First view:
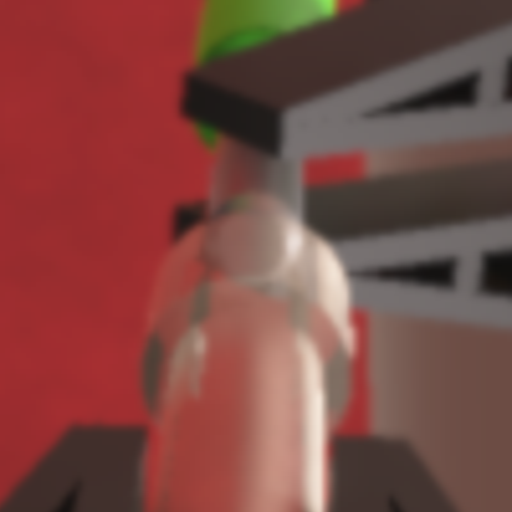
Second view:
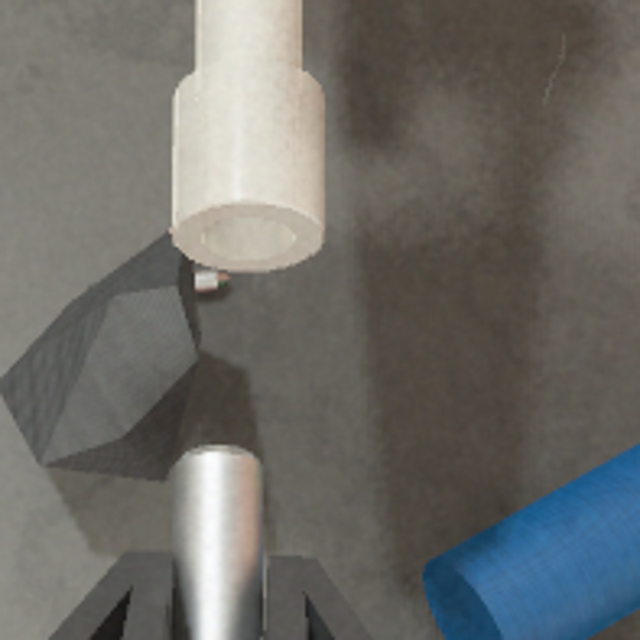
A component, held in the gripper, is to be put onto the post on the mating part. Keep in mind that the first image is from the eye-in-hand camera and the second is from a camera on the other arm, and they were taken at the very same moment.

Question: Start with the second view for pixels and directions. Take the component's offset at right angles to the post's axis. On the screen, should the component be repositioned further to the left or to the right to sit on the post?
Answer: It should be repositioned further to the left.
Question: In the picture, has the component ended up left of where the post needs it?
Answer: No
